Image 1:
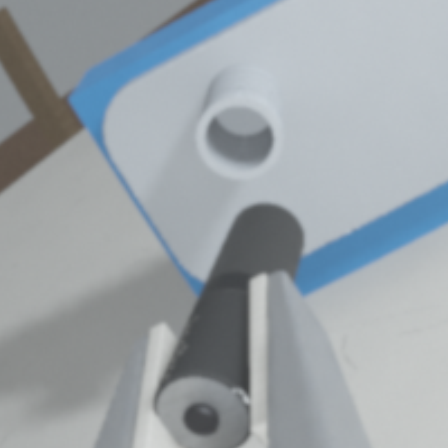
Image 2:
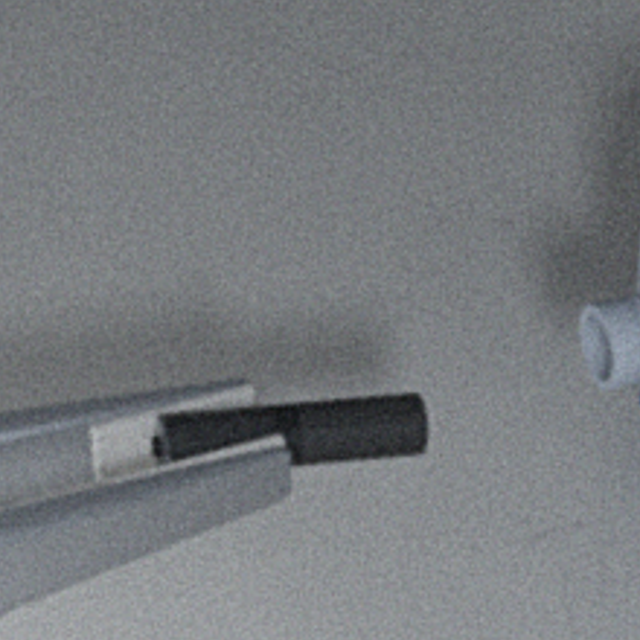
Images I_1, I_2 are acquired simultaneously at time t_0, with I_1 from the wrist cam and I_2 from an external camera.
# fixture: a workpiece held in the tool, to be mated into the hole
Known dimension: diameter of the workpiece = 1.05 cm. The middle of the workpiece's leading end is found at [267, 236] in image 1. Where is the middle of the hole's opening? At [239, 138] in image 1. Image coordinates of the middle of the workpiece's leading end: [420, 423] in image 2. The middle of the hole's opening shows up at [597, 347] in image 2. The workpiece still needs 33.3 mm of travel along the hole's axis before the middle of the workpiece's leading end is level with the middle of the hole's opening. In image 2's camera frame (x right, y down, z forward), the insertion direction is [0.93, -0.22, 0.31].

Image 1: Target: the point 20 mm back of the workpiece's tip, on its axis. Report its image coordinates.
[242, 304]
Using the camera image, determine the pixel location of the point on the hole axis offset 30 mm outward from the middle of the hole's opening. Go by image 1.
[230, 209]
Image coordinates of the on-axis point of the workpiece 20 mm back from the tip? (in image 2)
[303, 433]
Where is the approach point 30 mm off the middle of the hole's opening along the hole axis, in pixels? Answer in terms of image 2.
[432, 384]
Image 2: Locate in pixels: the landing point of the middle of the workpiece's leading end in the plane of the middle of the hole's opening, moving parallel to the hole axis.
[603, 382]
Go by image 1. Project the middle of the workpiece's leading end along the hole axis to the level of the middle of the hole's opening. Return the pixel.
[271, 153]
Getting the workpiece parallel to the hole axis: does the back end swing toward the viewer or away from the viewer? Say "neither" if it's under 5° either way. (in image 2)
neither
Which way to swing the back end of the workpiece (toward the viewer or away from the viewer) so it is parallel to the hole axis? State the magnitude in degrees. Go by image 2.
3° toward
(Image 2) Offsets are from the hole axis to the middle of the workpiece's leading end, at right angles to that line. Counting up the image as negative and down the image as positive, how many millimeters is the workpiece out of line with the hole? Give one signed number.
+5.9 mm
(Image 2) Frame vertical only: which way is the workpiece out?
Toward the bottom
